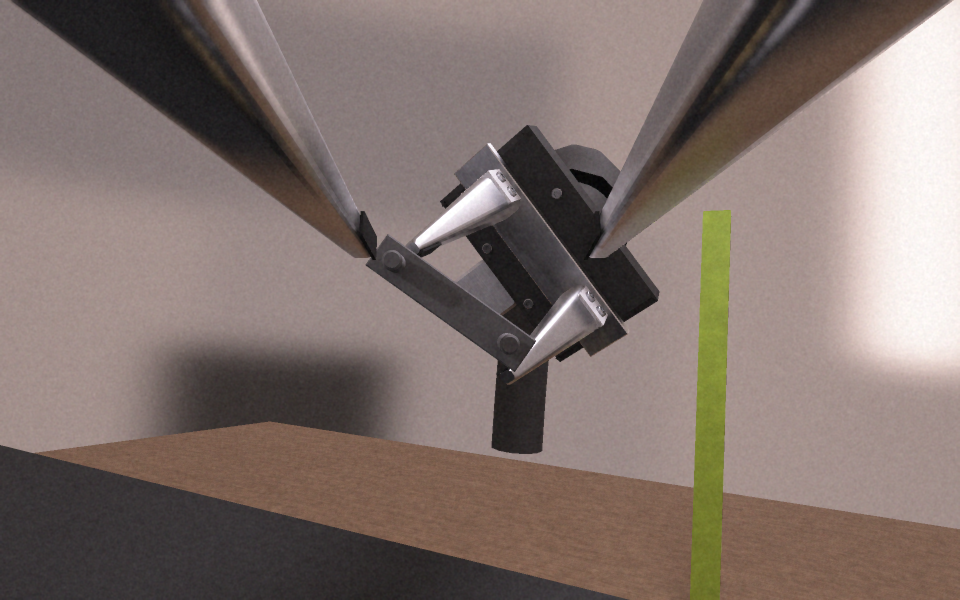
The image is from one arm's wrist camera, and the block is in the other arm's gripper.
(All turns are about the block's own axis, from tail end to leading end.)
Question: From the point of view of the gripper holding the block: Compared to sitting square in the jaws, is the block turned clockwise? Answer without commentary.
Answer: Yes
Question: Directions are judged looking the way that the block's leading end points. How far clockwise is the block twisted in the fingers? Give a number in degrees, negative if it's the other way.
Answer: 18
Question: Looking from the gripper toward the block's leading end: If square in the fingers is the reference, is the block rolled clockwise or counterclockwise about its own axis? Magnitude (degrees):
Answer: Clockwise, 18 degrees
